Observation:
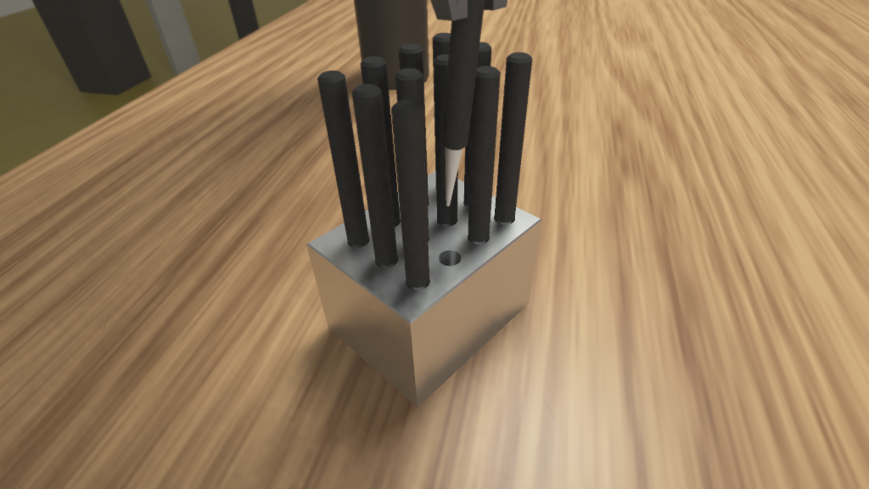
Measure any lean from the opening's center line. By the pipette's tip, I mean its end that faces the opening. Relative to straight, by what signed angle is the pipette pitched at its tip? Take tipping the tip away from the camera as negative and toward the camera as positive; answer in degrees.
+2°
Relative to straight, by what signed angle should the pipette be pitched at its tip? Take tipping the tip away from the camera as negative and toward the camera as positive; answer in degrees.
-2°
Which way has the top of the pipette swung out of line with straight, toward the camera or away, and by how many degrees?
Away from the camera, 2°
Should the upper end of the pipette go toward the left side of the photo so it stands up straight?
Yes
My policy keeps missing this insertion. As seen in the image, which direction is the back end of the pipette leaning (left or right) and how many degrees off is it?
Right, 5 degrees
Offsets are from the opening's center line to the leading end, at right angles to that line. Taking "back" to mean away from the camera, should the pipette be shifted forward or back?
forward
